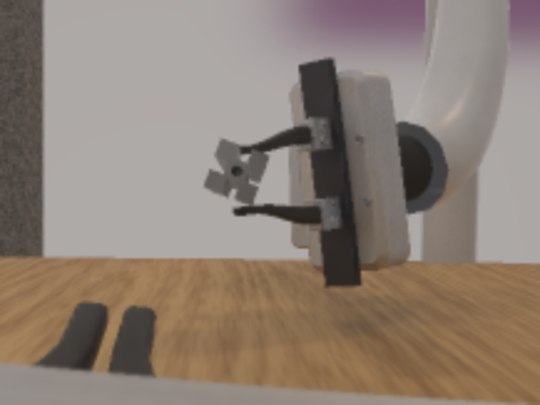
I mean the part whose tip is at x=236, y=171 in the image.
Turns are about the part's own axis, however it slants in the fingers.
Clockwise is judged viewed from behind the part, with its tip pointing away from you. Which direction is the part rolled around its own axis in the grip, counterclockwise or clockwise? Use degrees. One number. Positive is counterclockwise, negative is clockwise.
26.7
